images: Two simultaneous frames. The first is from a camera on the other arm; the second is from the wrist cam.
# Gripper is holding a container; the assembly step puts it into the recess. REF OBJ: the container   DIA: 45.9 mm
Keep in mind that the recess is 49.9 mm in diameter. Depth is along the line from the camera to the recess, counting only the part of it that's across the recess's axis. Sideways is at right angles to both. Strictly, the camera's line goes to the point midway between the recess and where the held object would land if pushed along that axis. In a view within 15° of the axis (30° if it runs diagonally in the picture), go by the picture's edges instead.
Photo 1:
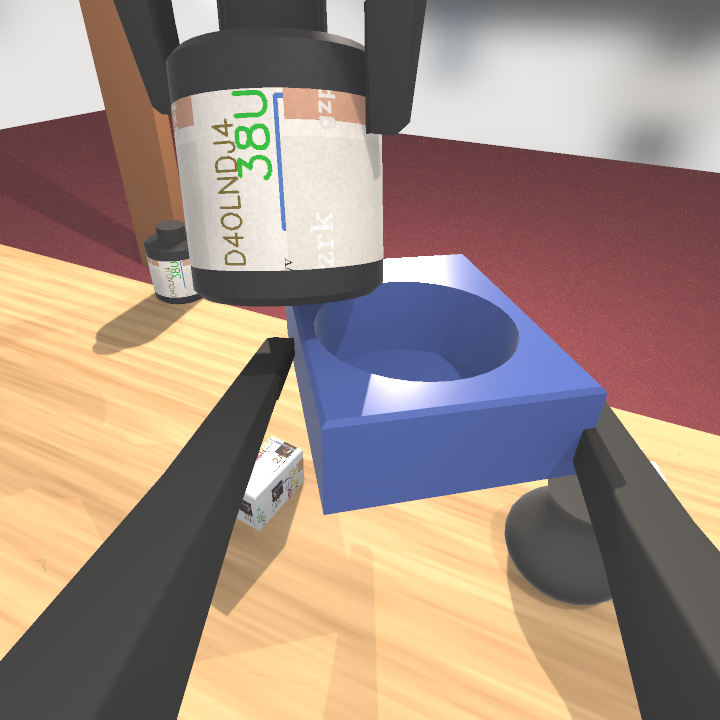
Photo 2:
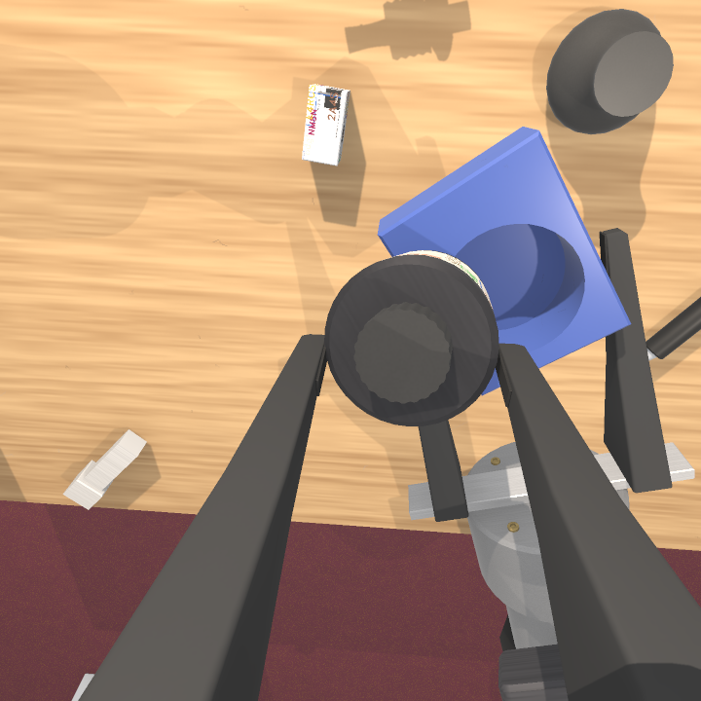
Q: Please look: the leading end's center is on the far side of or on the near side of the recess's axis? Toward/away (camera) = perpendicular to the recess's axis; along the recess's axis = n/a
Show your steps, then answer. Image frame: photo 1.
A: Photo 1: leading end at (291, 290), recess at (415, 323)
Photo 2: leading end at (424, 315), recess at (511, 294)
Let g be the gap along the axis, d the offset away from photo 1's camera, and s the offset to the right in photo 1
s ≈ -30.9 mm
In photo 1 it looks 5.6 mm out along the axis: 0.88 g + 0.47 d + 0.07 s = 5.6
In photo 2 it looks -8.1 mm out along the axis: 0.41 g - 0.89 d + 0.19 s = -8.1
Solving: g = 6.0 mm, d = 5.3 mm
=> far side
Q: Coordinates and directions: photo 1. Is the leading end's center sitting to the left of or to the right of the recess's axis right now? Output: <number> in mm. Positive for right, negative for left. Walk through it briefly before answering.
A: Leading end at (291, 290), recess at (415, 323)
Gap along the axis ≈ 5.9 mm
Pushed straight in, it lands at (292, 311)
Its miss has a component of 123.2 px left
Scale that way ≈ 3.99 px/mm
Offset = 123.2 / 3.99 = 30.9 mm
=> -30.9
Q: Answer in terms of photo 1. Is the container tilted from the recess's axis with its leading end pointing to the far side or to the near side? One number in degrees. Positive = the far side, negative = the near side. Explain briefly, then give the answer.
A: If it were straight, the container would be seen about 65° from end-on
It's seen about 81° from end-on
Its back end leans 81 - 65 = 16° to the far side, so its leading end points to the near side
=> -16
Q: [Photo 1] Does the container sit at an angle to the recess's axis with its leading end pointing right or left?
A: right
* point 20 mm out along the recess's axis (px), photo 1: (422, 245)
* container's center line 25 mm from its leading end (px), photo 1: (284, 183)
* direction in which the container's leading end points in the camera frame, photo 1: [0.02, 0.96, 0.29]
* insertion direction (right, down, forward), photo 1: [-0.02, 0.84, 0.54]
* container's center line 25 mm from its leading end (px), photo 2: (417, 328)
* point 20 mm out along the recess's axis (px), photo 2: (523, 316)
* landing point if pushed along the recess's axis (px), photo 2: (423, 309)
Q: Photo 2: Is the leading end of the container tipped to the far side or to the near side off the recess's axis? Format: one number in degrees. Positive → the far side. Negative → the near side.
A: +16
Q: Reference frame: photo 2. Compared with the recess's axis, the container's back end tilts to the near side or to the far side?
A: near side
